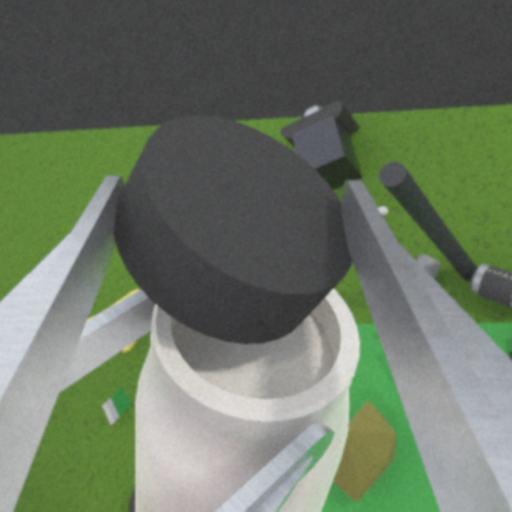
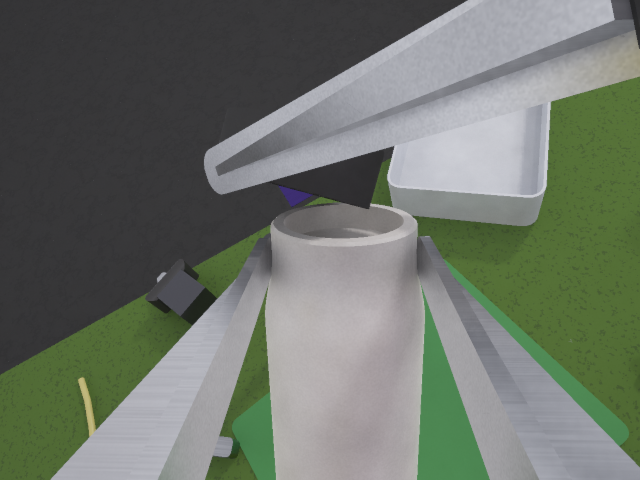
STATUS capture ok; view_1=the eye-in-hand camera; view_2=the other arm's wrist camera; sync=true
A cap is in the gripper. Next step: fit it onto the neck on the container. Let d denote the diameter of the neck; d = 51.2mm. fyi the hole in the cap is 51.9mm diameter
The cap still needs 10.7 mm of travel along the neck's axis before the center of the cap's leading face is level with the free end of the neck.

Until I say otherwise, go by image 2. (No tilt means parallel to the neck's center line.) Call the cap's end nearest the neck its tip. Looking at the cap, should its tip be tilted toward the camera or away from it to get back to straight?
away

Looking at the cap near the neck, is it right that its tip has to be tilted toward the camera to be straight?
No

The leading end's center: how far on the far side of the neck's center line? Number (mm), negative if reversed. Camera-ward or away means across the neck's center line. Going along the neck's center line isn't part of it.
3.3

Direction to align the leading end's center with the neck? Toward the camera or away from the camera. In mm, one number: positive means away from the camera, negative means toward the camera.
-3.3

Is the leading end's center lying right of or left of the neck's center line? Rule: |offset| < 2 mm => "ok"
left

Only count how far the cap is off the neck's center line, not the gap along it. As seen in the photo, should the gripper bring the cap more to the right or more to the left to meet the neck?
It should bring it more to the right.
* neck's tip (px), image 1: (255, 322)
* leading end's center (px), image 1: (216, 247)
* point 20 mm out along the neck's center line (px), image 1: (265, 266)
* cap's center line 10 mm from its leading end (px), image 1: (233, 221)
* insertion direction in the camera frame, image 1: [-0.05, 0.80, 0.60]
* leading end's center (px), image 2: (291, 188)
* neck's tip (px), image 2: (343, 219)
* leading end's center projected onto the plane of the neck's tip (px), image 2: (293, 218)
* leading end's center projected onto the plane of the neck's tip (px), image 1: (213, 276)
